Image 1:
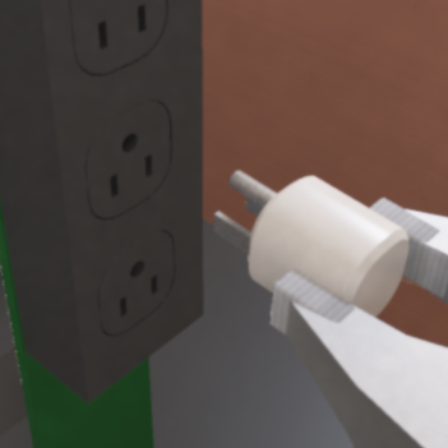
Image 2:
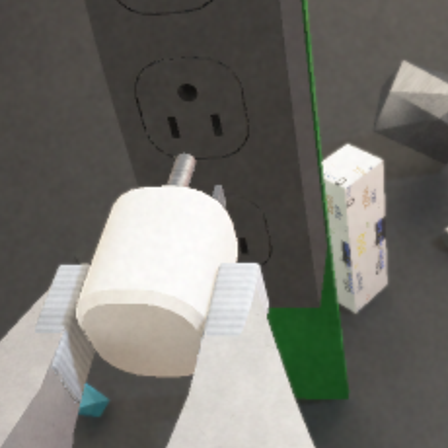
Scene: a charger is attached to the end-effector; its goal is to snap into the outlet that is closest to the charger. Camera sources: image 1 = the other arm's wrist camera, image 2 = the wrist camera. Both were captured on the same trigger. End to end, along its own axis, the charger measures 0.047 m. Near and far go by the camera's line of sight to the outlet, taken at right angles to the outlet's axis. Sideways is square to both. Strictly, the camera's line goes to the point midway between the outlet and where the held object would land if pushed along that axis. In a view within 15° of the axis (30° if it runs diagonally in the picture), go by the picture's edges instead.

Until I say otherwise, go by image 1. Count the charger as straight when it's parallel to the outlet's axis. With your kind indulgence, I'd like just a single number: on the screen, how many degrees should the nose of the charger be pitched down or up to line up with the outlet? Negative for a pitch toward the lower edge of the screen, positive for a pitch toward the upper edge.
-2°
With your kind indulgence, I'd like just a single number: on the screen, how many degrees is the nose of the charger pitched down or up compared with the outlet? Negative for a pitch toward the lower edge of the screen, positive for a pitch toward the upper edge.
+2°
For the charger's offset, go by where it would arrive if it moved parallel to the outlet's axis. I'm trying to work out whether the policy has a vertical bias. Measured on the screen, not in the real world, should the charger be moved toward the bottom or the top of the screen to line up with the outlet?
Bottom
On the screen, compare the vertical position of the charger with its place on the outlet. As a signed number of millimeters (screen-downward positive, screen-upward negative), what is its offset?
-5.9 mm
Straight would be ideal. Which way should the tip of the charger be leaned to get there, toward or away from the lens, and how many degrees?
Away from the lens, 3°
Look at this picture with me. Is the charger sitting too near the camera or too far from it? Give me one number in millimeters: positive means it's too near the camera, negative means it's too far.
-5.2 mm
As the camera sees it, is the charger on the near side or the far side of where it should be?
the far side
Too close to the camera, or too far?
Too far.
